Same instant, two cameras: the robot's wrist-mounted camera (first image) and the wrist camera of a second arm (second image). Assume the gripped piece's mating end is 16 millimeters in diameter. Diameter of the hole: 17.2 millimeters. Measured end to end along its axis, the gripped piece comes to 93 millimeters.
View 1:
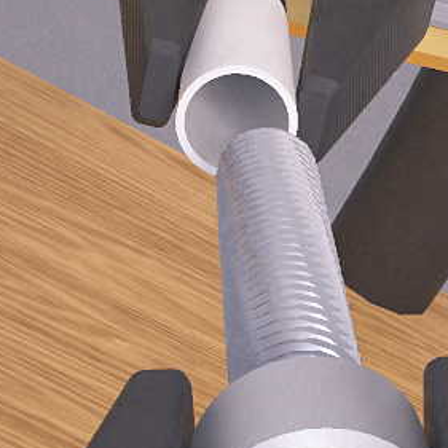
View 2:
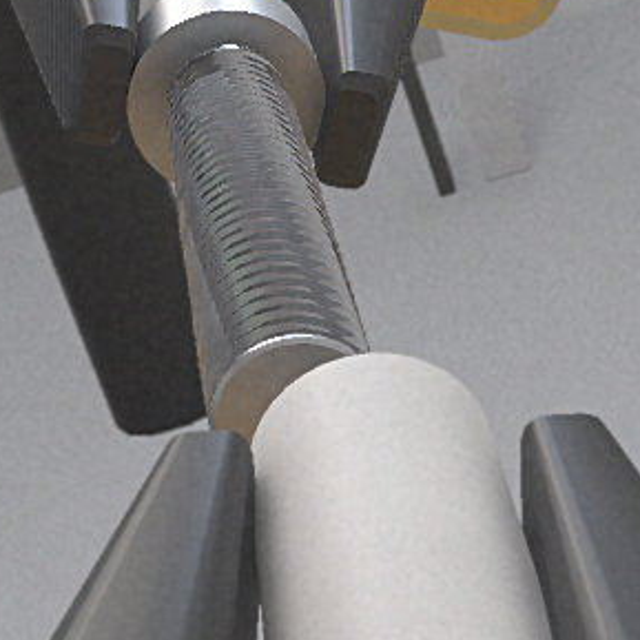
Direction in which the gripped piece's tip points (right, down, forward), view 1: [-0.08, -0.35, 0.93]
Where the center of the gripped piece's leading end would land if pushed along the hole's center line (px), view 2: (308, 494)
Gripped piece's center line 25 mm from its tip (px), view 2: (269, 291)
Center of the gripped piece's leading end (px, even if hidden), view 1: (266, 172)

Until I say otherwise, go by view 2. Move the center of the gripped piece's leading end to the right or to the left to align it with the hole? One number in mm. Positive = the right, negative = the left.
5.5

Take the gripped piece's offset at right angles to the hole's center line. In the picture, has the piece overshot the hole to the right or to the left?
It has overshot to the left.

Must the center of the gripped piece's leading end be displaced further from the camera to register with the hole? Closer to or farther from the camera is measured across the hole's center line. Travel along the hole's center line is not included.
No

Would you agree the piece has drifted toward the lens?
No
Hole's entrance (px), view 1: (236, 123)
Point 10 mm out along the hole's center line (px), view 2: (359, 402)
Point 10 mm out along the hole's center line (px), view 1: (236, 145)

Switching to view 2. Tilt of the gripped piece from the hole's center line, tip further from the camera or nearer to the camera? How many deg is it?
Further, 0.6°
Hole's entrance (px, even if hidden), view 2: (371, 462)
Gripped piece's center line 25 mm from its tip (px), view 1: (276, 241)
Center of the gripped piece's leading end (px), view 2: (297, 417)

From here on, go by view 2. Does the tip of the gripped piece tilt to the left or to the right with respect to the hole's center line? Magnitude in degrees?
Right, 2.4°

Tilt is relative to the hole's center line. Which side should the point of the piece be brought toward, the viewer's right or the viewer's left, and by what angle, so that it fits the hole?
The viewer's left, 2.4°
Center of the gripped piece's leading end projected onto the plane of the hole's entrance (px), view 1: (265, 143)
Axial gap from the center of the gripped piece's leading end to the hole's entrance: 12.6 mm
